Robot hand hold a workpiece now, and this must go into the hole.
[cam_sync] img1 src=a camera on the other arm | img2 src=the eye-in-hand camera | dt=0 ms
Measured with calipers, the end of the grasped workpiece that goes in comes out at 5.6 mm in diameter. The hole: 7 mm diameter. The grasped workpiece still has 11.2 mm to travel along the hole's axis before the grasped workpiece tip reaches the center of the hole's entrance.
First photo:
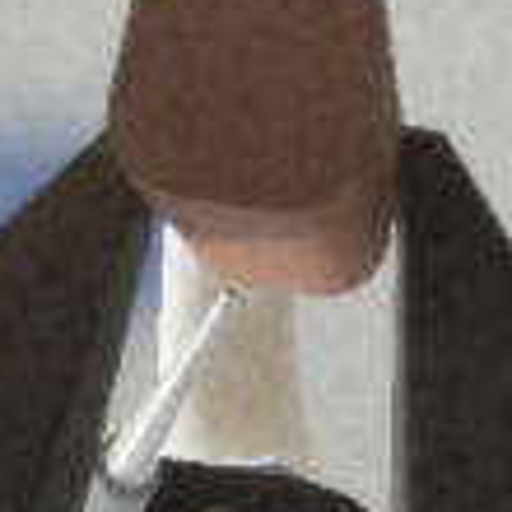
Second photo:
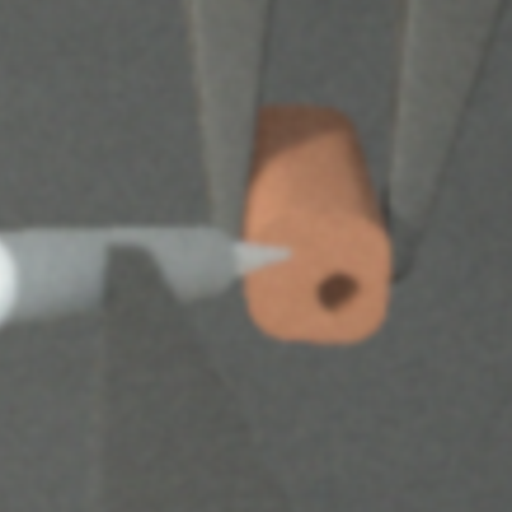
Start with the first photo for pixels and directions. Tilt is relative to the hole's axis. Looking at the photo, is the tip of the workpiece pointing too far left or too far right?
It's pointing too far right.
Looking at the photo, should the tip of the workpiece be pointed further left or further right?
It should be pointed further left.
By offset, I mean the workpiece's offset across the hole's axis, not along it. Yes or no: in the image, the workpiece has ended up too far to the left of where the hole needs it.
Yes
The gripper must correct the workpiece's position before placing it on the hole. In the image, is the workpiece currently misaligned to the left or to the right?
To the left
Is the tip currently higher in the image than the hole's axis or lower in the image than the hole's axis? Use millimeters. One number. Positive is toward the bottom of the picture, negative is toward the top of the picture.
+10.7
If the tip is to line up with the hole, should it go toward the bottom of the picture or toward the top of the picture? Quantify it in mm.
Up, 10.7 mm
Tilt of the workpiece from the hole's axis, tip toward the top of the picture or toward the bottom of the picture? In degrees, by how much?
Up, 21 degrees
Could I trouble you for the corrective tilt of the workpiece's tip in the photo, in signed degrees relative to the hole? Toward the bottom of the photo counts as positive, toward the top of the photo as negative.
+21°
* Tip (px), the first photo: (230, 292)
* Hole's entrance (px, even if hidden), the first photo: (331, 158)
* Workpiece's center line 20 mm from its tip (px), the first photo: (174, 388)
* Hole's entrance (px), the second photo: (339, 293)
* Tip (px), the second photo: (287, 253)
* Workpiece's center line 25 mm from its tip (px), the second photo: (237, 258)
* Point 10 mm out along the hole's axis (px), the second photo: (346, 330)
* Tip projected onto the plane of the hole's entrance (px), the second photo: (281, 215)
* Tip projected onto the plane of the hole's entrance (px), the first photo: (214, 273)
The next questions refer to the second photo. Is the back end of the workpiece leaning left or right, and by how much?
Left, 14°
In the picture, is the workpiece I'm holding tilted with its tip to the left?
No
